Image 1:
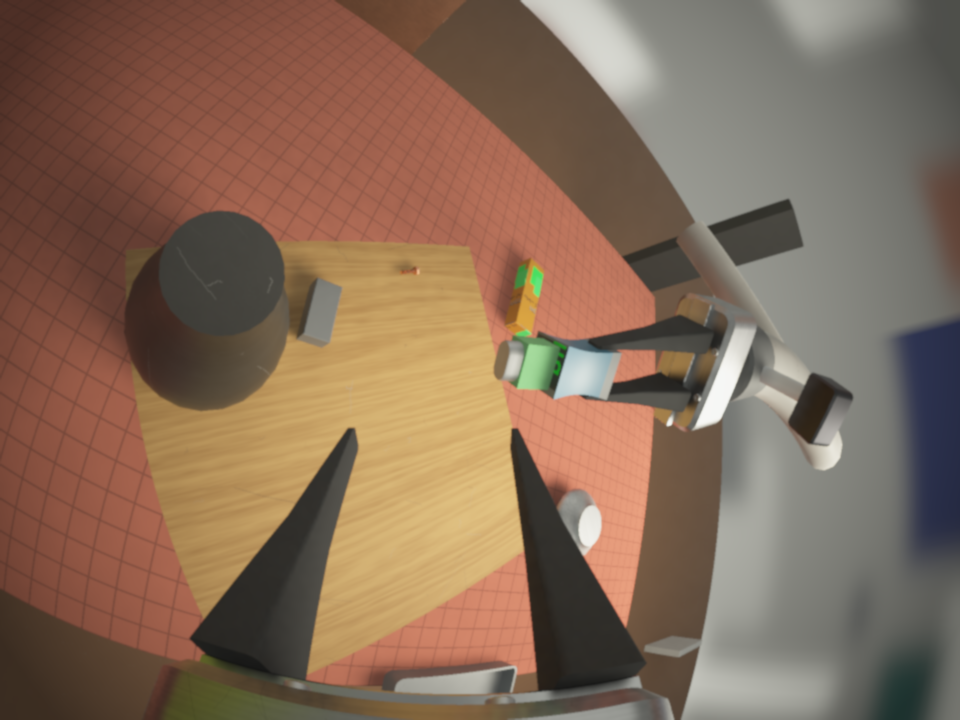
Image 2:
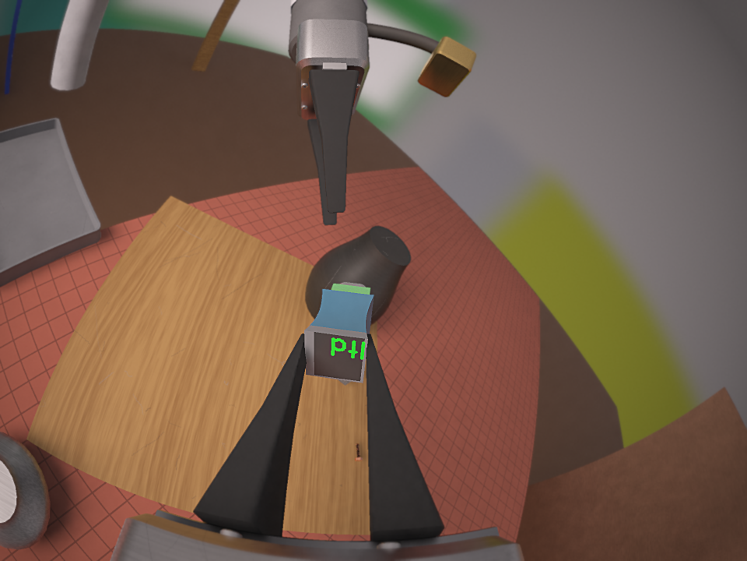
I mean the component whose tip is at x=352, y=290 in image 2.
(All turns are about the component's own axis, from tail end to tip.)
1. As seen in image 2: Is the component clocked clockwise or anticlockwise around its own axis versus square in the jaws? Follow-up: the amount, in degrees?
Clockwise, 5 deg
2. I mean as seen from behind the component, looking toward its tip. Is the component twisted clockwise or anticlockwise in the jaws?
Clockwise
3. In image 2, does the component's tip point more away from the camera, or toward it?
Away
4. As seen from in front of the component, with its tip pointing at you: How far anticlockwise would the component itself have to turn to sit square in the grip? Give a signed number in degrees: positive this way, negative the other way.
-5
